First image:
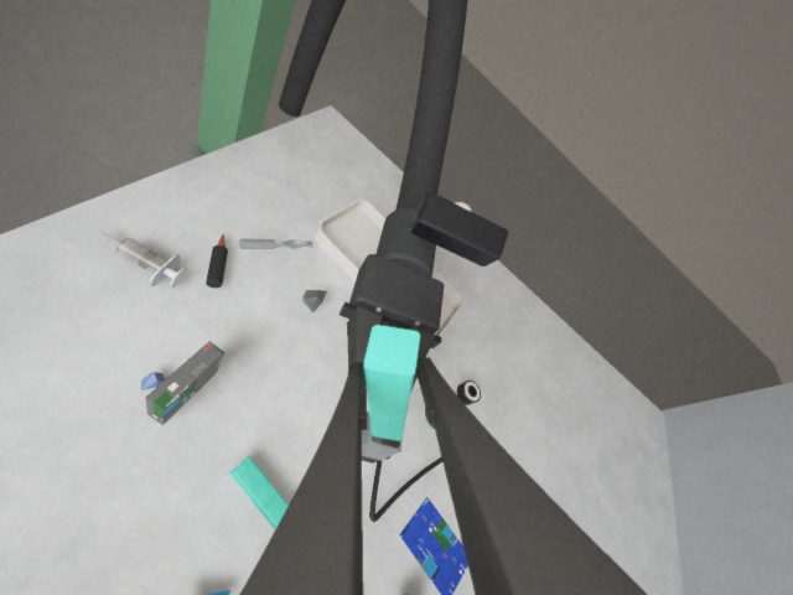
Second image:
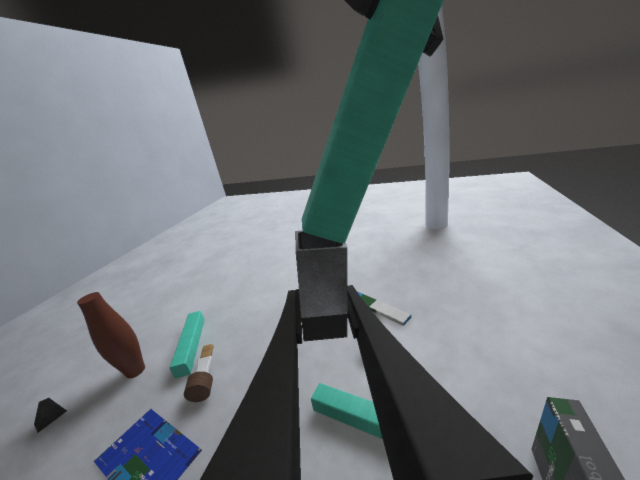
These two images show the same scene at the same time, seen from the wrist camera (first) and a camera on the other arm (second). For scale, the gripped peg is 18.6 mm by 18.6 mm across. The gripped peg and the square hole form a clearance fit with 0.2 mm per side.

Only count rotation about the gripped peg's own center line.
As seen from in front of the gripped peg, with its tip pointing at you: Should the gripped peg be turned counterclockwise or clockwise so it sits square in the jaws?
Clockwise
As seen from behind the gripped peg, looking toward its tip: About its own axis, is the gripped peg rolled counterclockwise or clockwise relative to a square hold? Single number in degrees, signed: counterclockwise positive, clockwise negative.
-15
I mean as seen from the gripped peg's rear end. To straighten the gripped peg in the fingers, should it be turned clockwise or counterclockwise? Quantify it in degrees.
Counterclockwise, 15°
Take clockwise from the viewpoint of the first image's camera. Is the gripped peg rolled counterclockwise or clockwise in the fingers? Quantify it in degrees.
Clockwise, 15°
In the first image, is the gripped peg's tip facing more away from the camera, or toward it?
Away
